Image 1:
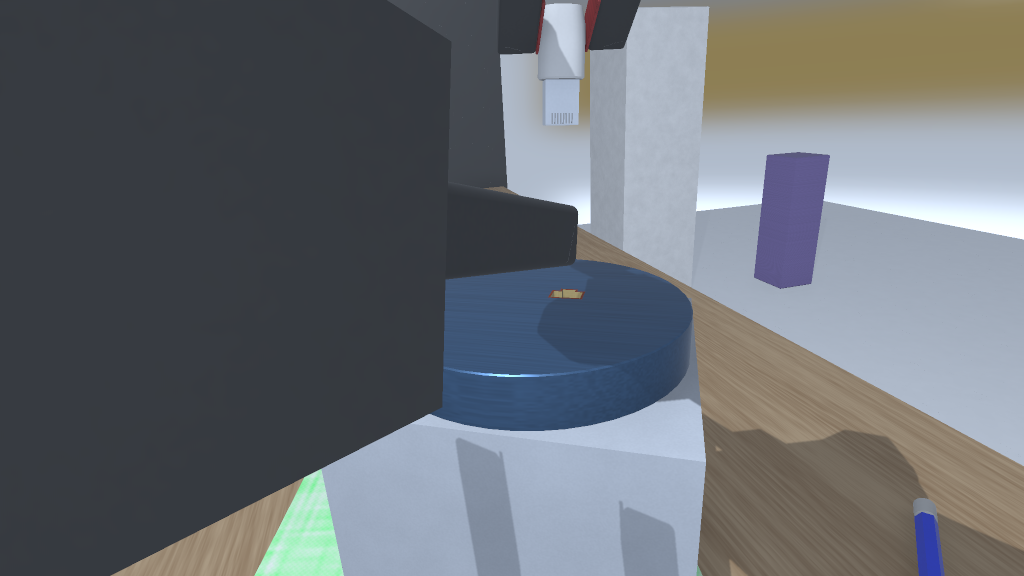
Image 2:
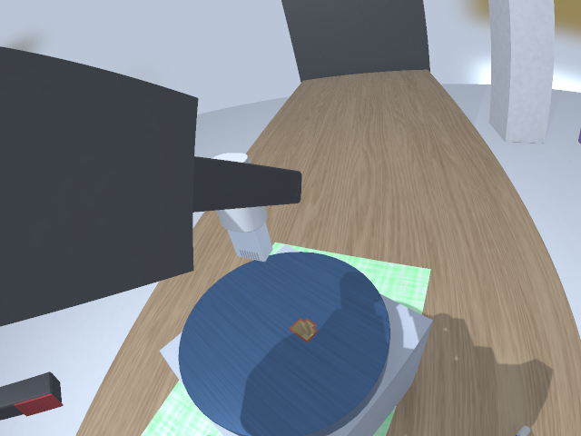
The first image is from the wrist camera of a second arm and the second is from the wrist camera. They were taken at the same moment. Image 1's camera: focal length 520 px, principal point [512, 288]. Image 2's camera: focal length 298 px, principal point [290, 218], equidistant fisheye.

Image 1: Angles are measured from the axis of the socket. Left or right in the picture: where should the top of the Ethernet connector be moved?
Left
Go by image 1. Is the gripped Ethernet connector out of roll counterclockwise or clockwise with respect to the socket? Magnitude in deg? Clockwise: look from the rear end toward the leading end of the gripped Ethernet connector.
22° counterclockwise
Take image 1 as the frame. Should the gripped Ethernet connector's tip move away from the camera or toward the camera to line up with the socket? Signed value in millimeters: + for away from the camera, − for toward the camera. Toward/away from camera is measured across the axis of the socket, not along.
8
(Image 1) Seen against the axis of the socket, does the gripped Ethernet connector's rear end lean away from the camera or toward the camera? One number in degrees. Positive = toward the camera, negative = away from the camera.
-2
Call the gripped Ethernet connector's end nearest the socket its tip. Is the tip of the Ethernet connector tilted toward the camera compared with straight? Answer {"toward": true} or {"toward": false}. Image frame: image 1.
{"toward": true}
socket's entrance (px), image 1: [566, 294]
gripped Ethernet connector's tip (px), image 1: [560, 125]
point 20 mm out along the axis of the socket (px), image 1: [565, 247]
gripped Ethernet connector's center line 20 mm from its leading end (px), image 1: [561, 63]
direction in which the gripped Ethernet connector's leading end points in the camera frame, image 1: [0.01, 0.96, 0.29]
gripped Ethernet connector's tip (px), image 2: [255, 253]
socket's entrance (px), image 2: [303, 330]
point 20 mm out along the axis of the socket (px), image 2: [295, 309]
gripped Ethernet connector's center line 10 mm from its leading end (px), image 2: [248, 232]
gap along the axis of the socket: 67 mm
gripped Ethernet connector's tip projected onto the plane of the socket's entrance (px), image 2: [293, 340]
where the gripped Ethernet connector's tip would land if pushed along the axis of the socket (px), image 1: [564, 301]
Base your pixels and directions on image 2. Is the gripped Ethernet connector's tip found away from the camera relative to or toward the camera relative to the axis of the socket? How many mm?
4 mm toward
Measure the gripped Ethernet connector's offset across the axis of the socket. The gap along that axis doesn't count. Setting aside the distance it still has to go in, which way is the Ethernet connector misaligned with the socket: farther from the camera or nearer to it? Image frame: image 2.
Nearer
